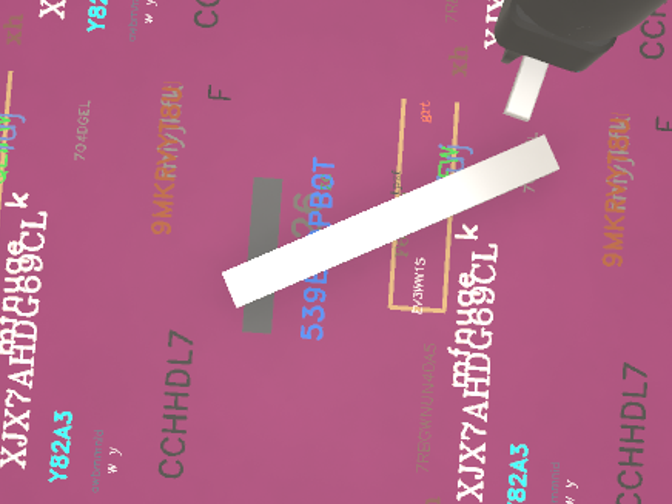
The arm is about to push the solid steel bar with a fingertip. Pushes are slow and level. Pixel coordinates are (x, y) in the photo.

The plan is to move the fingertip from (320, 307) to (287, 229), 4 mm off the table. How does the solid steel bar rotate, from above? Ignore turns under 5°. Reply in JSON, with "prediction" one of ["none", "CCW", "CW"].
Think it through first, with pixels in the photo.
In the photo, it goes mostly up.
The center of mass is at (390, 221).
The push's line passes left of the center of mass.
Pushing up, left of the center of mass, turns it clockwise.
Answer: {"prediction": "CW"}
